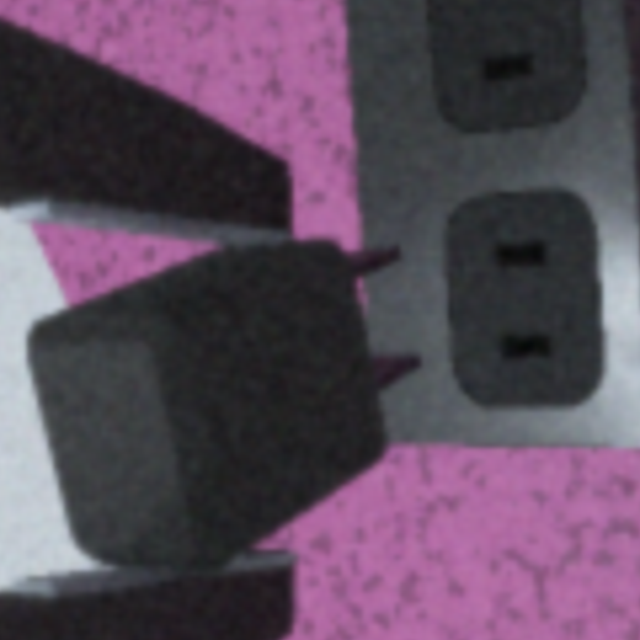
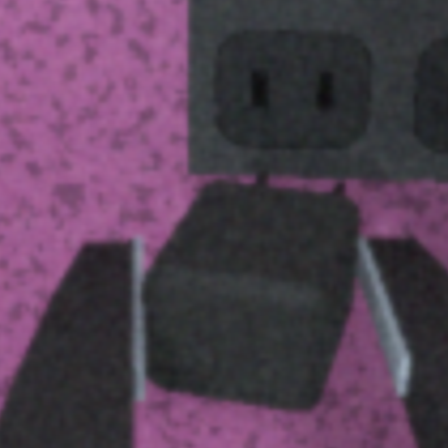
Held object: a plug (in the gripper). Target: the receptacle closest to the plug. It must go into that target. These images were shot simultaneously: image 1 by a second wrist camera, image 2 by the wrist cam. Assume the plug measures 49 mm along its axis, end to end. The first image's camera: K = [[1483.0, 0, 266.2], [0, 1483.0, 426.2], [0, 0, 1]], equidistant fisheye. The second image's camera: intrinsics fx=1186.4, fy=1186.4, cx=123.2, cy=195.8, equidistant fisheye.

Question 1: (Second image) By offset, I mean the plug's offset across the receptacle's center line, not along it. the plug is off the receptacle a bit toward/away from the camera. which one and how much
away, 4 mm
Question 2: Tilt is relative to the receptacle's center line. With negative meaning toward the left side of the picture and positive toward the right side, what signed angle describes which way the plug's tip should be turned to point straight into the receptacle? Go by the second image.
-12°
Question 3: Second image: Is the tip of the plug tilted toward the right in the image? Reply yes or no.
yes
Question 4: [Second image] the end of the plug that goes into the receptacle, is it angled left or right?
right
